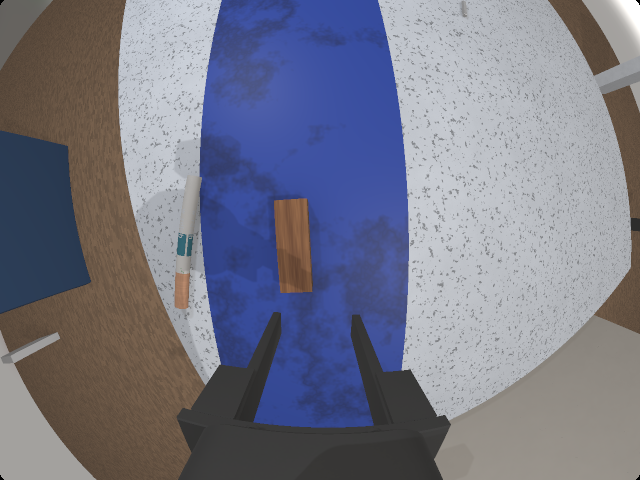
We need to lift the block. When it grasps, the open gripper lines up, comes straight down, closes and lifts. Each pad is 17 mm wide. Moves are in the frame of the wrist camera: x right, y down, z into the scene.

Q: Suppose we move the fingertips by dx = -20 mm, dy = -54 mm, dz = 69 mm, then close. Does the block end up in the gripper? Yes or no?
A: Yes

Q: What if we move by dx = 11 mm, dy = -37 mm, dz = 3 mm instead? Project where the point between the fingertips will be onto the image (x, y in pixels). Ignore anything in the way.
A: (332, 271)

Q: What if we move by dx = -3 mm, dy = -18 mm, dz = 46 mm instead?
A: (313, 286)
